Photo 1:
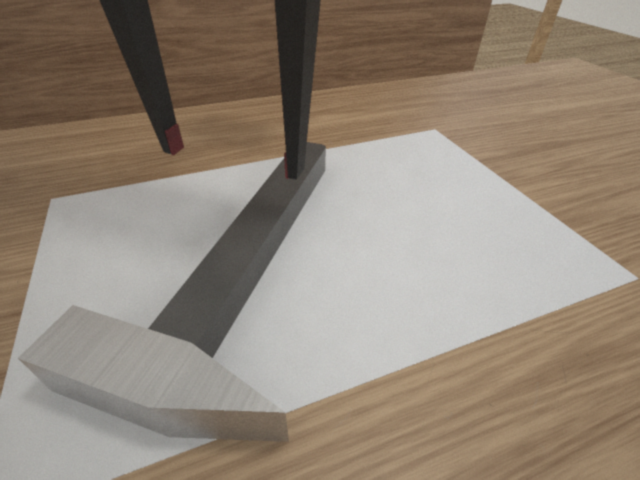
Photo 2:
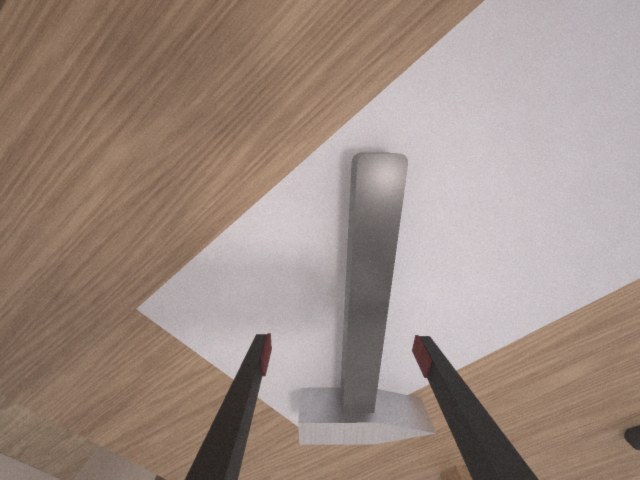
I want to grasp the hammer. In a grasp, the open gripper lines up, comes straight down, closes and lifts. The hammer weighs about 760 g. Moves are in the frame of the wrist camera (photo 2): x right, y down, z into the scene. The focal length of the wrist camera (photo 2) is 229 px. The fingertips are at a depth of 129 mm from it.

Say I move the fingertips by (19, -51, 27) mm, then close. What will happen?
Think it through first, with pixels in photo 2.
Open fingertips: (307, 247) and (424, 249)
Their height above the table: 10 mm
Way in: clear.
The fingers overlap it by 13 mm from their tips.
Width at the pads: 27 mm
Once gripped, the pads press on it head-on.
Weight: about 760 g
Center of mass: (352, 405), 153 mm horizontally from the middle of where it's gripped
That's more twist than the pads can resist.
Answer: It swings in the fingers, since they grip too far from its center of mass.

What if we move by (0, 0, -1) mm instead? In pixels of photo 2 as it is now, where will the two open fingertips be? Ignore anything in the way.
(271, 341) and (414, 343)

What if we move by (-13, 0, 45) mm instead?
(266, 314) and (371, 316)

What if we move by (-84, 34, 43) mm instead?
(170, 361) and (277, 362)

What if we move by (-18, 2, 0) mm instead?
(239, 345) and (381, 346)

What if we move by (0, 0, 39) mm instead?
(282, 317) and (391, 318)

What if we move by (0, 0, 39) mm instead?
(282, 317) and (391, 318)

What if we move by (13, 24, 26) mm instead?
(299, 360) and (417, 361)
